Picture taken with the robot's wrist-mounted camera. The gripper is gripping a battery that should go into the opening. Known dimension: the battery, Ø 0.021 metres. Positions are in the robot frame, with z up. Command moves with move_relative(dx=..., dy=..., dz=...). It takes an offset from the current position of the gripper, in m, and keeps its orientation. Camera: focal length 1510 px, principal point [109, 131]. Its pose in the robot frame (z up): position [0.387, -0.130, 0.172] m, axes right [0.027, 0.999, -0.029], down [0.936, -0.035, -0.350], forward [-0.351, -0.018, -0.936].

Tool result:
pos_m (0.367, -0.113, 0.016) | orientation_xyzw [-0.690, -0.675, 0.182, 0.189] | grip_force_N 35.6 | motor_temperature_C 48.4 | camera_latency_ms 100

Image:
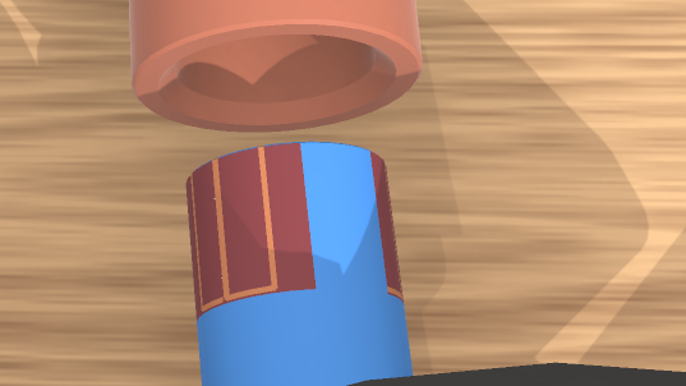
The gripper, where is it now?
(0.367, -0.113, 0.016)
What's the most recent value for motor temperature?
48.4 C
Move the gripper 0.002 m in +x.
move_relative(dx=0.002, dy=0.000, dz=0.000)
